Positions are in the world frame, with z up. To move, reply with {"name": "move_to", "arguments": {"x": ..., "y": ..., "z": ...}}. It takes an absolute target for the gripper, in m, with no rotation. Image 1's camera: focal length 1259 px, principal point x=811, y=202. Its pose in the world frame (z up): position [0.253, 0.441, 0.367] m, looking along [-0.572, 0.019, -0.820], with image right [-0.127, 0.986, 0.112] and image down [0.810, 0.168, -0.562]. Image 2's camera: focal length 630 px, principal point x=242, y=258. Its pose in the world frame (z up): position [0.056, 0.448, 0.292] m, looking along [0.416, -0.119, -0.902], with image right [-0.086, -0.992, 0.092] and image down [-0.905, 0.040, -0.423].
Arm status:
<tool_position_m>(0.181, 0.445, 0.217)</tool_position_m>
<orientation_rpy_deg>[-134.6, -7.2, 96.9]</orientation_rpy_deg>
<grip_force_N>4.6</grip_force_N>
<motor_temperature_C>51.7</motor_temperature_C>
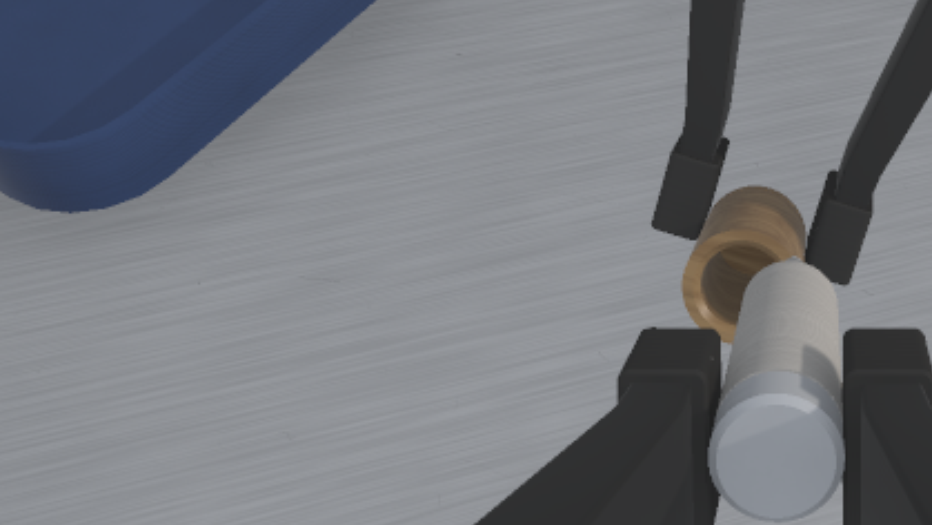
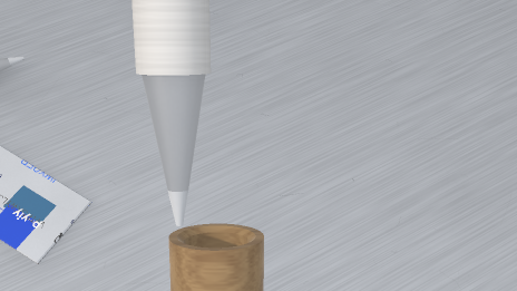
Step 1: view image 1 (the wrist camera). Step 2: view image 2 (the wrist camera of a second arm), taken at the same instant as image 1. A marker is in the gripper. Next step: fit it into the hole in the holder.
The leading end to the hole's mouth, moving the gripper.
{"name": "move_to", "arguments": {"x": 0.183, "y": 0.436, "z": 0.207}}
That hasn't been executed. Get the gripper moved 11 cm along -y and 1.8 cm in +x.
{"name": "move_to", "arguments": {"x": 0.199, "y": 0.335, "z": 0.217}}
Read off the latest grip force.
4.6 N
